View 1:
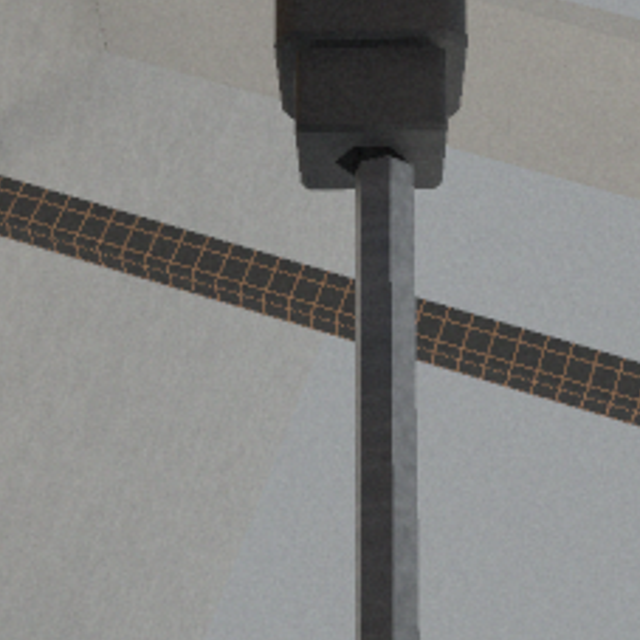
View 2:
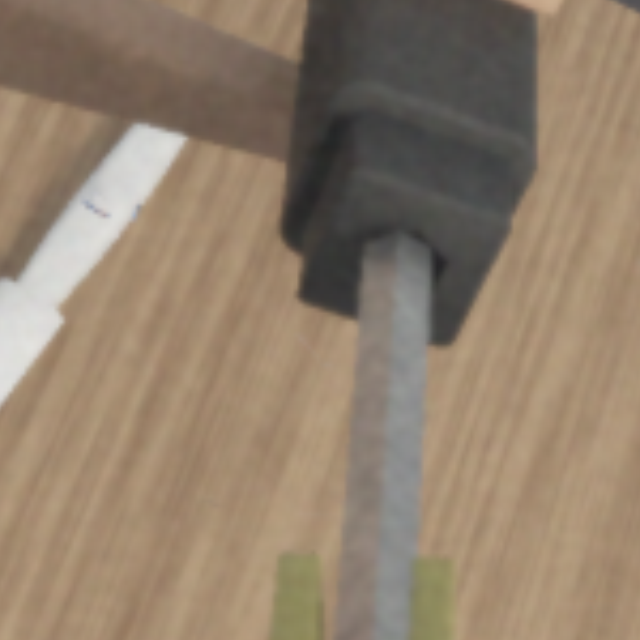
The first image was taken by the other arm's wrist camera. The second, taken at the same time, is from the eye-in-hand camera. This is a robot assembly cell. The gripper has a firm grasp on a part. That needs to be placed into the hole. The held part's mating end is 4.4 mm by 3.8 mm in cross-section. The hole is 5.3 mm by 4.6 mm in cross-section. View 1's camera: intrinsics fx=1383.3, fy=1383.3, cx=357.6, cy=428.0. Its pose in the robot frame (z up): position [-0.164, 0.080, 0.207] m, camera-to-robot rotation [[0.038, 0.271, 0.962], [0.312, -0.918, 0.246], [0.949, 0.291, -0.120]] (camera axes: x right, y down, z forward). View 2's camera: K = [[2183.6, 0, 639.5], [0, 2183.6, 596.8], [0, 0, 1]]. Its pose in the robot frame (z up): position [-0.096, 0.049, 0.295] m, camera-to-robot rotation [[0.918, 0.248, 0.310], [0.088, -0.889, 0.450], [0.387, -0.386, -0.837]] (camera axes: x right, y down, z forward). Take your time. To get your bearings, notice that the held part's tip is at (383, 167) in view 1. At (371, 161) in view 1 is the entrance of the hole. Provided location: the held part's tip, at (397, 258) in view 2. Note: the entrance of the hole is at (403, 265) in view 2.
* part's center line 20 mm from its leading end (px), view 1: (385, 438)
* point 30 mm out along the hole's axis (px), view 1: (373, 576)
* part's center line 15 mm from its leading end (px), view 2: (387, 434)
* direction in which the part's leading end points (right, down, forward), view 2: [-0.04, -0.72, 0.69]
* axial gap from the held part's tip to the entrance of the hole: 1 mm
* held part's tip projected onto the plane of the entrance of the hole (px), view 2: (398, 250)
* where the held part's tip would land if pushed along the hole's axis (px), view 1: (383, 157)
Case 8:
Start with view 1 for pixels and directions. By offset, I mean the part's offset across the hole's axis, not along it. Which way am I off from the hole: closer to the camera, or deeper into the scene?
Closer to the camera.
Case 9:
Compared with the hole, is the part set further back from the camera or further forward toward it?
Further forward
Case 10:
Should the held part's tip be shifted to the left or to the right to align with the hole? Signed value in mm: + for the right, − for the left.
-1
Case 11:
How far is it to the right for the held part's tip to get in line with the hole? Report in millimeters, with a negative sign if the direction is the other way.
-1
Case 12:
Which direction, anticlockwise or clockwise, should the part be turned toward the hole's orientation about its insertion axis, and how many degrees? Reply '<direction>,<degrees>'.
clockwise,18.9
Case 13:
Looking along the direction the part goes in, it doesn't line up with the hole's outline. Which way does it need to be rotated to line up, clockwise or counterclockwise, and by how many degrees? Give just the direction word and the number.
clockwise 18.9
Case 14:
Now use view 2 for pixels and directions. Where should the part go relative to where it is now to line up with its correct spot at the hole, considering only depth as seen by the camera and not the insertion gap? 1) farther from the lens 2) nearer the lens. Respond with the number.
1
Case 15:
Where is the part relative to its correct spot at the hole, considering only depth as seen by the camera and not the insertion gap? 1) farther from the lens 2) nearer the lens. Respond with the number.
2
